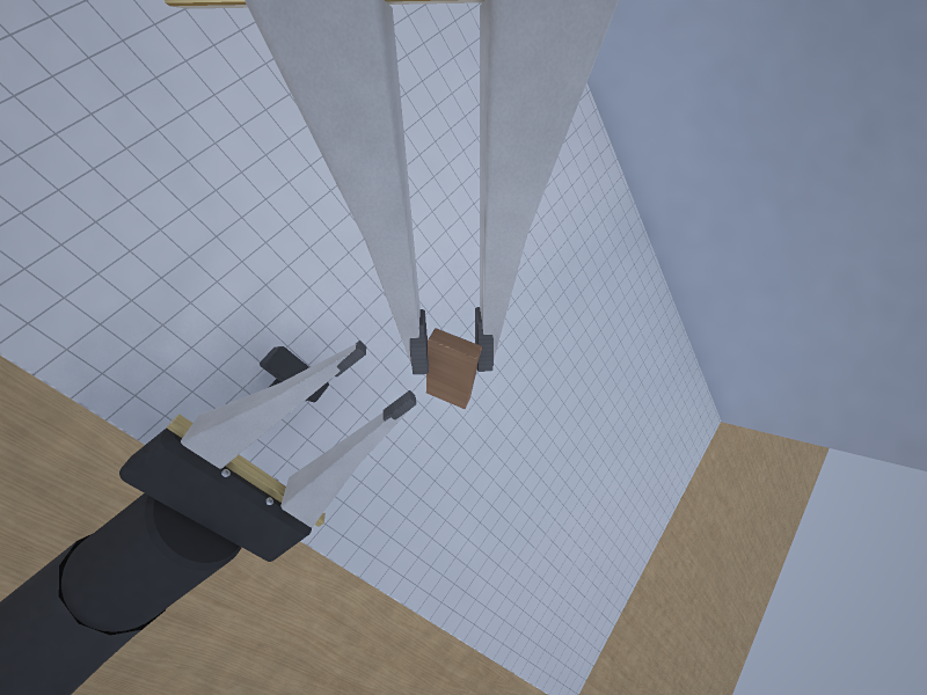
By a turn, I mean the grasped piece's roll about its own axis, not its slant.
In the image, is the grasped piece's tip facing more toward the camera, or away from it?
away
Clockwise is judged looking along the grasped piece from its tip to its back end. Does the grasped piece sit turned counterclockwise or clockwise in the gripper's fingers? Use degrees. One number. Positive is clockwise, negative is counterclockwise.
-26
